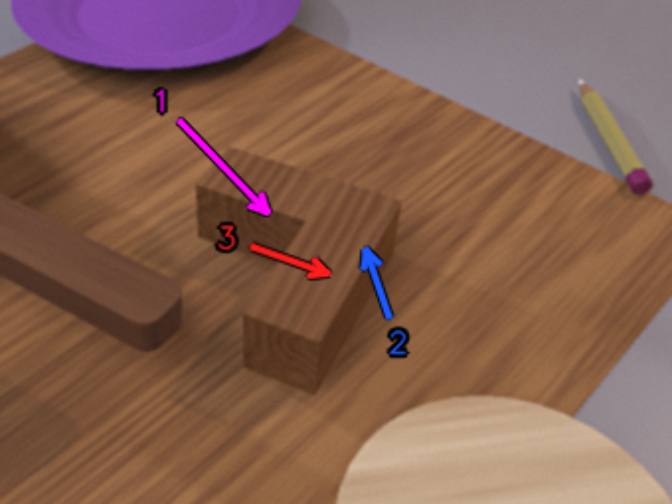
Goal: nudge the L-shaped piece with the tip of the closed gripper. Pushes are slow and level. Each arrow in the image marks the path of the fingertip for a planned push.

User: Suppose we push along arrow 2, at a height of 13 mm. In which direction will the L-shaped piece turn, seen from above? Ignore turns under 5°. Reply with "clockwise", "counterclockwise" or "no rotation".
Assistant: counterclockwise
